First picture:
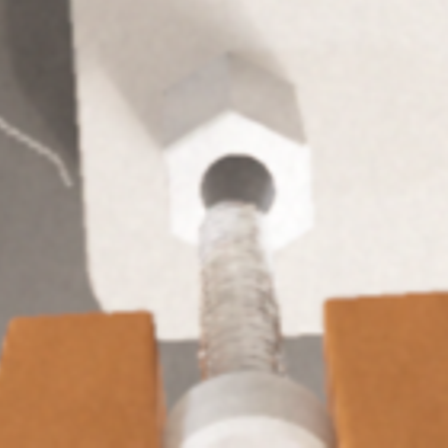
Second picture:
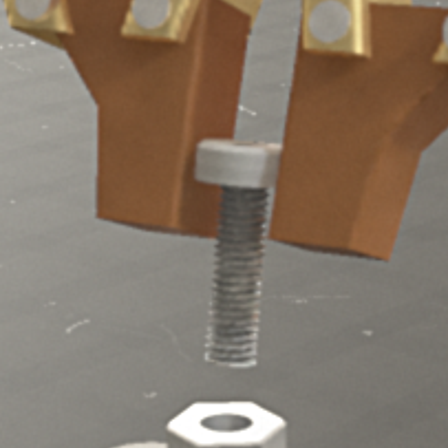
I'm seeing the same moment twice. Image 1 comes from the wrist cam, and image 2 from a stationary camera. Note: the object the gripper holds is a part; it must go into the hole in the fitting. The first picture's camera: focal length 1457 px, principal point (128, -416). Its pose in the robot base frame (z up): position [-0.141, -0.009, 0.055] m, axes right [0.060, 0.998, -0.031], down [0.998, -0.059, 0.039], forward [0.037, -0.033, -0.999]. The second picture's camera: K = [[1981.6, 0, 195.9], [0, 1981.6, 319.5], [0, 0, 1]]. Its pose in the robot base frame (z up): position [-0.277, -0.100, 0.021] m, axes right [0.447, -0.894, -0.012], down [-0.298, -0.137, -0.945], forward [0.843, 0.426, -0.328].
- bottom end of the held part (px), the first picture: (233, 232)
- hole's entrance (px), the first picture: (238, 190)
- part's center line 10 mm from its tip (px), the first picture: (240, 325)
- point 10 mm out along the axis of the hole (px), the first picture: (243, 249)
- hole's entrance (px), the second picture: (226, 422)
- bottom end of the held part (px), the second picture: (230, 362)
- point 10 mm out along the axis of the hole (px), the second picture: (225, 341)
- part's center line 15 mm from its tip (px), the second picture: (241, 232)
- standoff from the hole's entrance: 7.6 mm
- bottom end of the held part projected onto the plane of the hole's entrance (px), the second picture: (230, 424)
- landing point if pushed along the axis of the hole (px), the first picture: (229, 188)
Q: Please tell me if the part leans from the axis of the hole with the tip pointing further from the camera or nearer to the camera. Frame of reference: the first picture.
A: nearer
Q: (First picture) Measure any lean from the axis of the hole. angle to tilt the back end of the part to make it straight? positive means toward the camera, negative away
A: +11°
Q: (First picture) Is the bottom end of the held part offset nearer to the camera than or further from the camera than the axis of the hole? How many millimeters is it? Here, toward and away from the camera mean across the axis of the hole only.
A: nearer, 0.2 mm
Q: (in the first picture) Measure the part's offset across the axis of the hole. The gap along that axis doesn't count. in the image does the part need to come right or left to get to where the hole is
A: right
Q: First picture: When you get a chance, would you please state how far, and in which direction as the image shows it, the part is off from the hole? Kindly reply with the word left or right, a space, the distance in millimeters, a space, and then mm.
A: left 0.7 mm
